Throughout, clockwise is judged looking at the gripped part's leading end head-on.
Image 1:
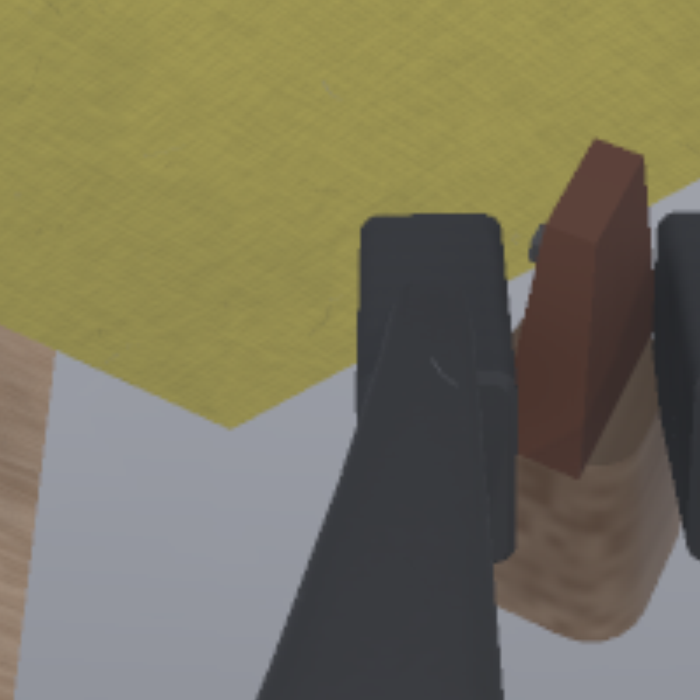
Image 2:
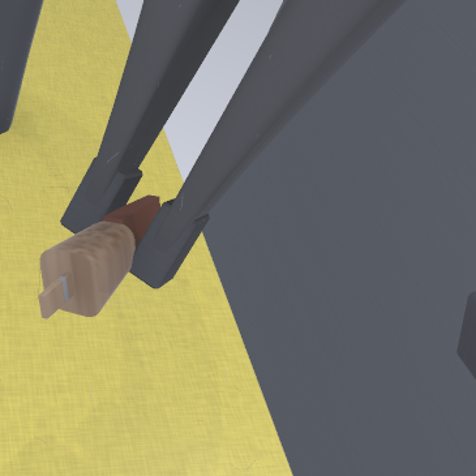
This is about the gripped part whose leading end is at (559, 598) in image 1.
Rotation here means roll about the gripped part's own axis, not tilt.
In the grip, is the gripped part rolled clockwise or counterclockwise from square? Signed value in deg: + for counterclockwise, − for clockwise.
27

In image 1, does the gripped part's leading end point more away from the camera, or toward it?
away

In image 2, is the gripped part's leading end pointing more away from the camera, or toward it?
toward
